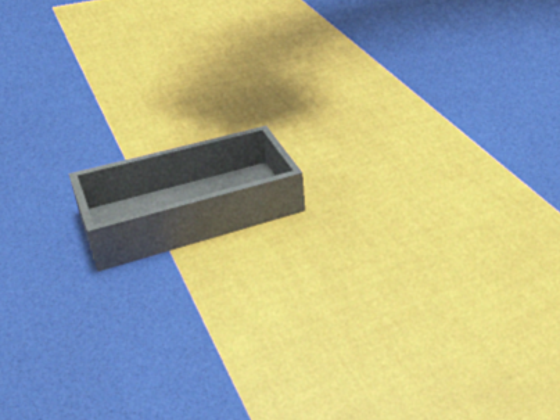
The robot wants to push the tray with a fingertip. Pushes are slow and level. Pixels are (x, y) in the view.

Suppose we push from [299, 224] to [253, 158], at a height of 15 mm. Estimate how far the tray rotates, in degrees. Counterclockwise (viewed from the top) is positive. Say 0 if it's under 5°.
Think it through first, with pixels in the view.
In the view, it goes mostly up.
The center of mass is at [190, 198]. Projected to the push's height, it's at [188, 191].
The push's line passes right of the center of mass.
Pushing up, right of the center of mass, turns it counterclockwise.
Answer: 44
